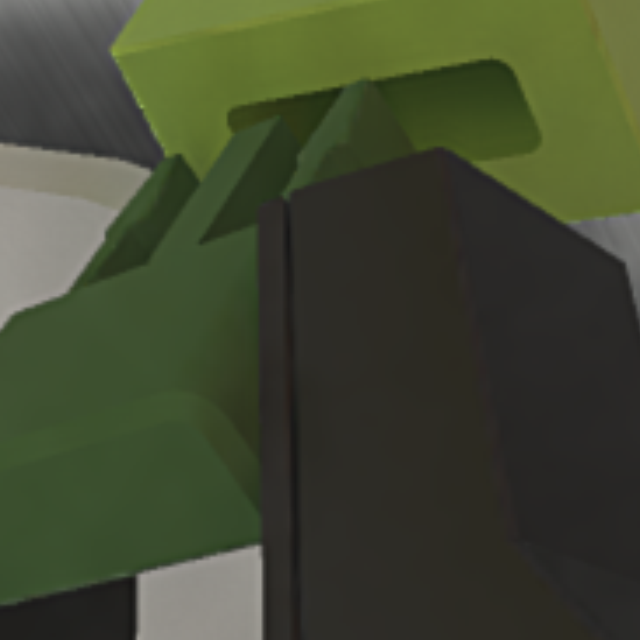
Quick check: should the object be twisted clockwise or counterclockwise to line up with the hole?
clockwise
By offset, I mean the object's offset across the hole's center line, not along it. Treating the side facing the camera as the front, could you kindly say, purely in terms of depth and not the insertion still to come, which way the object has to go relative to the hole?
Toward the front
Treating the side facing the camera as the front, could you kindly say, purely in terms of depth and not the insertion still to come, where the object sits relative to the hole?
Behind it
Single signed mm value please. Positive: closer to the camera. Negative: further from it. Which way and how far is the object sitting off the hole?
-4.7
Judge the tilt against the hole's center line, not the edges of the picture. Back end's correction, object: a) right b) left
a
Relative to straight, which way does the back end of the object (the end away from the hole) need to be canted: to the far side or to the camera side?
Far side
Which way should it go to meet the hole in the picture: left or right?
Right
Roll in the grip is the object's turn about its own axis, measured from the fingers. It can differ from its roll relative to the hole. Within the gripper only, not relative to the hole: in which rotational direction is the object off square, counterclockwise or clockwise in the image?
Counterclockwise
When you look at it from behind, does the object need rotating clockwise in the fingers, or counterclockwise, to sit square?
clockwise
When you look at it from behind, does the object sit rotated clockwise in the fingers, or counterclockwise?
counterclockwise
